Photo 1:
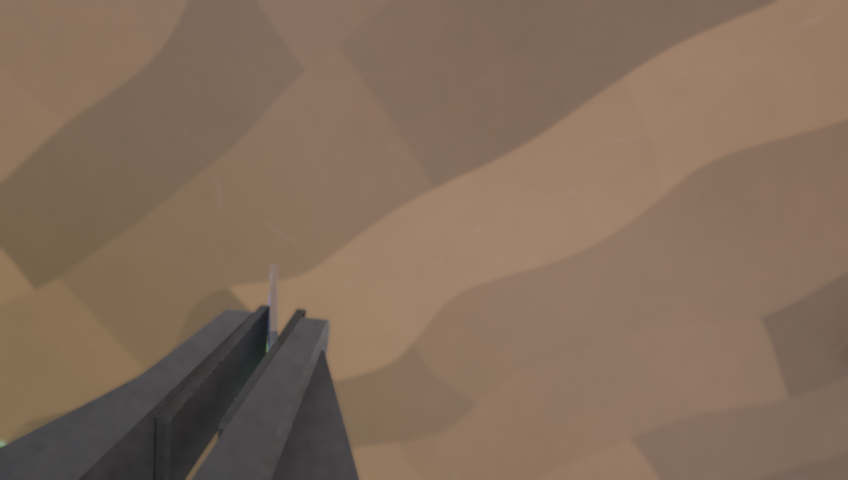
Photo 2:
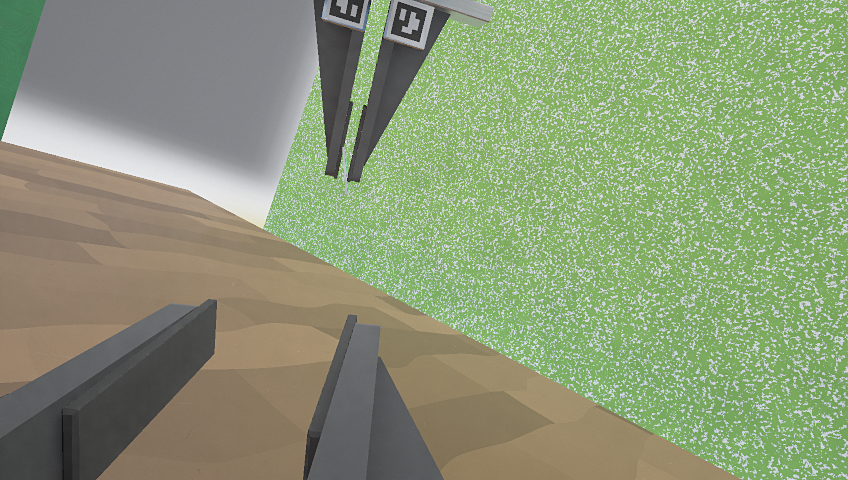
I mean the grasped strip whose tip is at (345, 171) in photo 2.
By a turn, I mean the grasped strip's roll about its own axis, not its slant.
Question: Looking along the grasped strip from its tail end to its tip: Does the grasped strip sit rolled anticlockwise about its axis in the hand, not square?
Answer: no
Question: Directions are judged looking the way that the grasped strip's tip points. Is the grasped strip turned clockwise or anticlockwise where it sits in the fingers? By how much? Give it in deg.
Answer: 16 deg clockwise
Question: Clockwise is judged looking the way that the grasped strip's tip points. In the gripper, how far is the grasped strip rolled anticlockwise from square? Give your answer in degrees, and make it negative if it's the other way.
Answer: -16
